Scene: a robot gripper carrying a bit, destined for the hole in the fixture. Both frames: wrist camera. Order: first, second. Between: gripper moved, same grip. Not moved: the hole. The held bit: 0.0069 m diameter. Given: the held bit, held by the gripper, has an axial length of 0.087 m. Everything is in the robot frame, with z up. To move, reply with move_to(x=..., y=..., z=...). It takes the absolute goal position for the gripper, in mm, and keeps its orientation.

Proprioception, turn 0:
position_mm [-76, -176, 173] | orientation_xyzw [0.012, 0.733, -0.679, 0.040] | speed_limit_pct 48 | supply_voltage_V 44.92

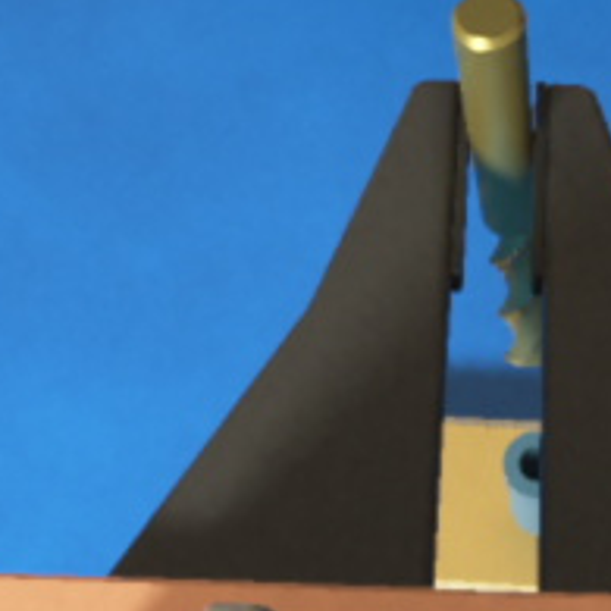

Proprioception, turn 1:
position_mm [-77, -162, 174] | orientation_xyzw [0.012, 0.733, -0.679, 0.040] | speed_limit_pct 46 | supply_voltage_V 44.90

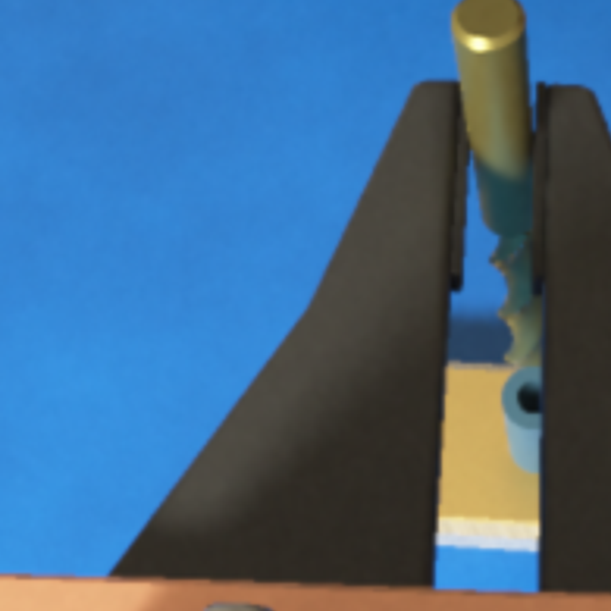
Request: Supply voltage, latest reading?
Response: 44.90 V
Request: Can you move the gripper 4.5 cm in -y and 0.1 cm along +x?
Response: move_to(x=-76, y=-207, z=174)
